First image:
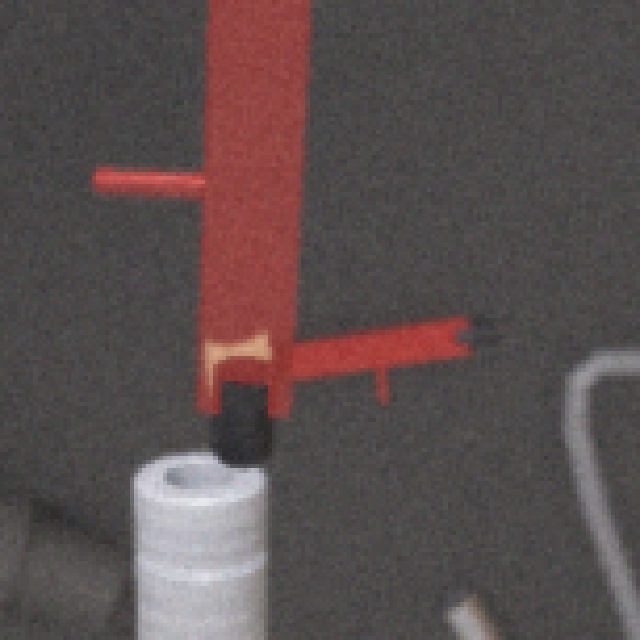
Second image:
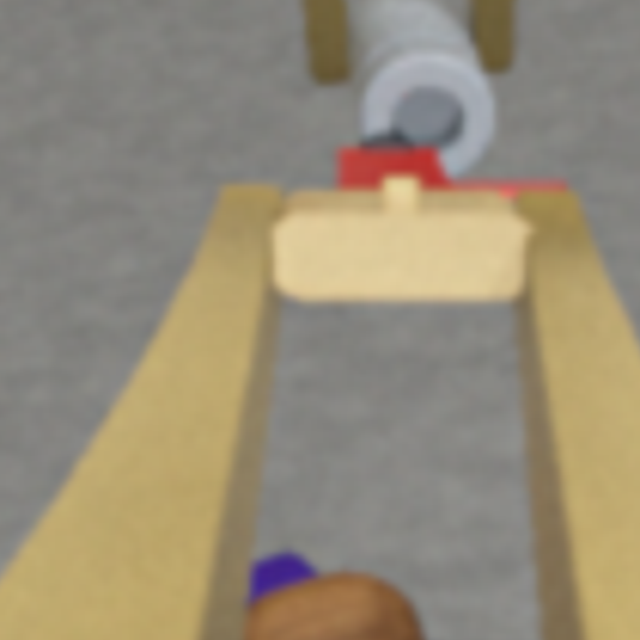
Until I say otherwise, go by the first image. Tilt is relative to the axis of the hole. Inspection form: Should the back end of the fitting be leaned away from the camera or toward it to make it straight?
The back end should be leaned 13° away from the camera.

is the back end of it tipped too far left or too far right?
right

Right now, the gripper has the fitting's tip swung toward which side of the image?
Left

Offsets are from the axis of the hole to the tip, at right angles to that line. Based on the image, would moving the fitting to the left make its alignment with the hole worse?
No

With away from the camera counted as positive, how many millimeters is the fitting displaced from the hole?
2.9 mm
